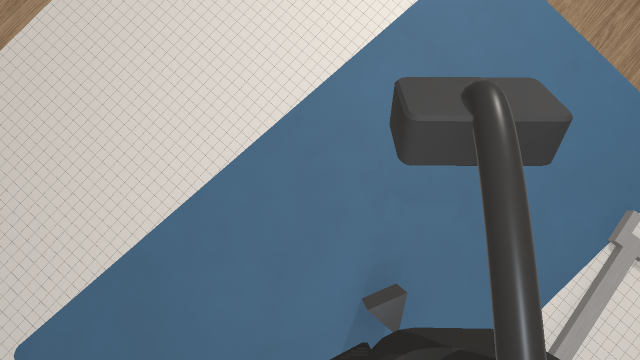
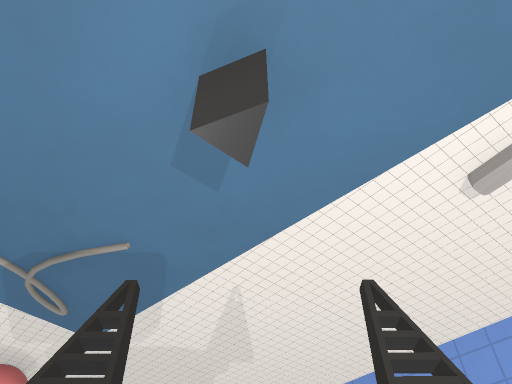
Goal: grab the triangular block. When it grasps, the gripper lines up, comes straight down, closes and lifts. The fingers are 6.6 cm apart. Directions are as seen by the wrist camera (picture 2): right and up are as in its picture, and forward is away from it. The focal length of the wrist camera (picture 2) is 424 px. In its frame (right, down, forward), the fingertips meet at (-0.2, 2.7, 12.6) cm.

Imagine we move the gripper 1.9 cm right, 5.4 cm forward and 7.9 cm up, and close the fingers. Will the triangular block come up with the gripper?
No.
